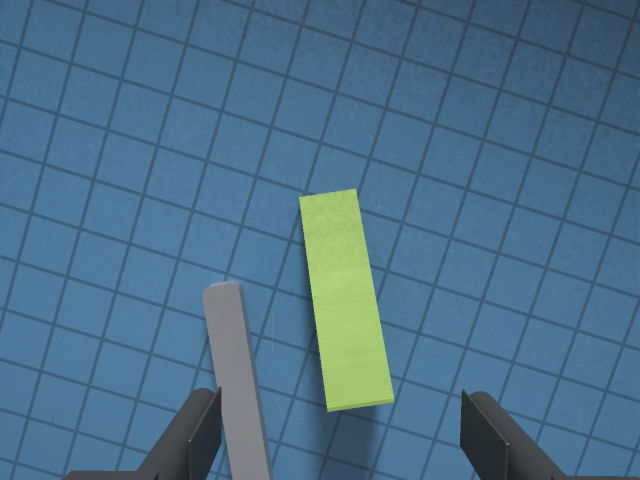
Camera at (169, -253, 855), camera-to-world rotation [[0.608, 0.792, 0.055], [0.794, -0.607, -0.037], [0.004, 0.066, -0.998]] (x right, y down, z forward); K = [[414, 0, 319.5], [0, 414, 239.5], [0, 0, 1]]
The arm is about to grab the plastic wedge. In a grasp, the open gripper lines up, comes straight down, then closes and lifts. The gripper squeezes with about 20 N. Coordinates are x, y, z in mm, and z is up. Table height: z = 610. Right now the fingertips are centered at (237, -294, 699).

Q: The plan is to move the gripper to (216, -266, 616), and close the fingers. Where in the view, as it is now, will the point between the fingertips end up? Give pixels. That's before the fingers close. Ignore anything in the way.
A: (349, 288)

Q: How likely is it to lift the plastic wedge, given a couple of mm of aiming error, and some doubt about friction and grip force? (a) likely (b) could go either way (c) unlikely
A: a
